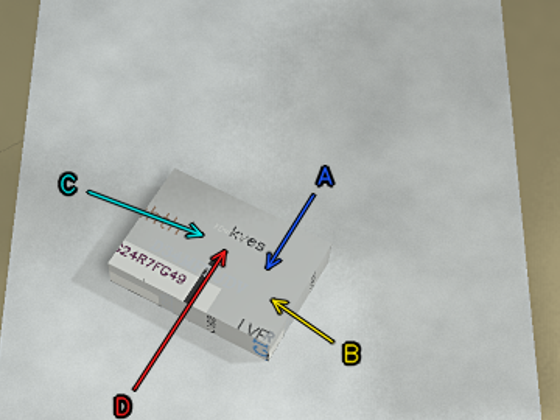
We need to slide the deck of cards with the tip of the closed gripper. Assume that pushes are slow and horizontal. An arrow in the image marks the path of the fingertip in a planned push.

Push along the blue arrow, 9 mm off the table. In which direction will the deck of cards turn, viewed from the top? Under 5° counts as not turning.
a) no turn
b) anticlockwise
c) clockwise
c
